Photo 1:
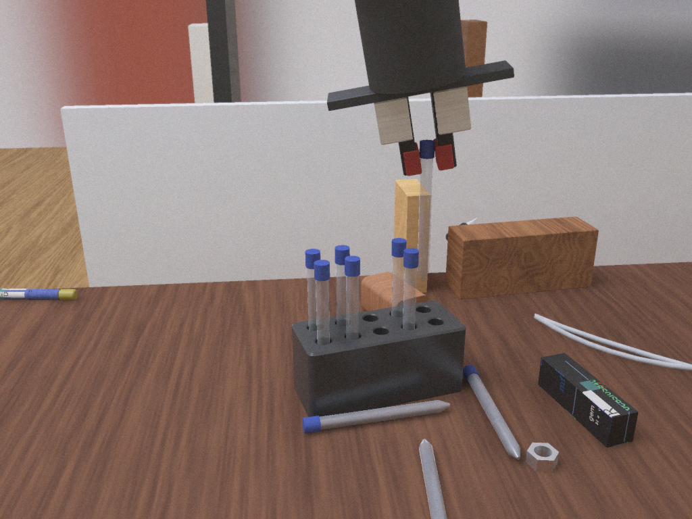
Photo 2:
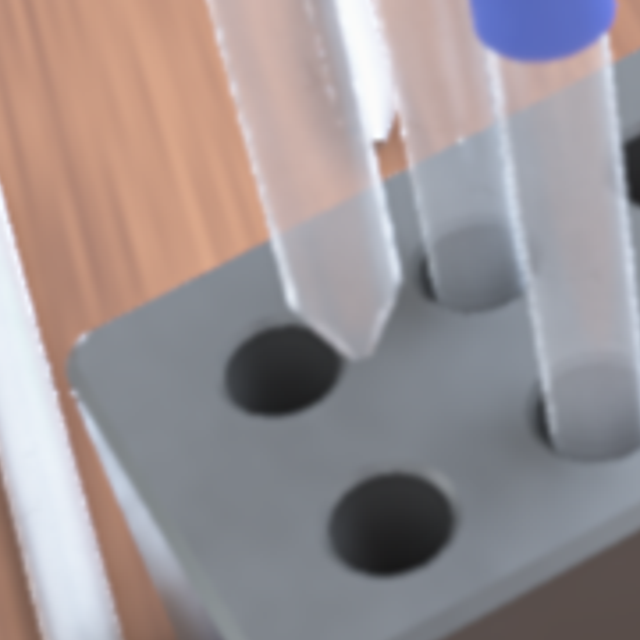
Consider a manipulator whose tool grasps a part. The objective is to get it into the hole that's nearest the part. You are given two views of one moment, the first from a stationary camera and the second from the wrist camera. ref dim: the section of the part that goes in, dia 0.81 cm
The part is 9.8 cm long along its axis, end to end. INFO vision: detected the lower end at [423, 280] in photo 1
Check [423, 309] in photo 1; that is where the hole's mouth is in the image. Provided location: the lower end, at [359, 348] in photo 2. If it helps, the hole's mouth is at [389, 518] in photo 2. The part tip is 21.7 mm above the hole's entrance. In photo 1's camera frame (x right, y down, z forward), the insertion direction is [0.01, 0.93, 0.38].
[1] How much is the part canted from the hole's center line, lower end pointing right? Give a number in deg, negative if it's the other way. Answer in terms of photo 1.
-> +1
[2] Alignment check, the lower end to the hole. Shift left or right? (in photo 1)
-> right
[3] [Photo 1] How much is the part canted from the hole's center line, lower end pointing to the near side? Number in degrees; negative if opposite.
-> 0
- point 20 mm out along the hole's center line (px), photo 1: [424, 283]
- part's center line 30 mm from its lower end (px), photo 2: [287, 52]
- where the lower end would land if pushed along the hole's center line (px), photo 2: [402, 516]
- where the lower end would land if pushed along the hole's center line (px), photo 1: [421, 309]
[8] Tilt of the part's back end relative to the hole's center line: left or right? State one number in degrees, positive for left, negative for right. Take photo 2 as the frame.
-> -1
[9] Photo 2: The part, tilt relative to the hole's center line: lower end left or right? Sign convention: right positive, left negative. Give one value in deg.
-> -1
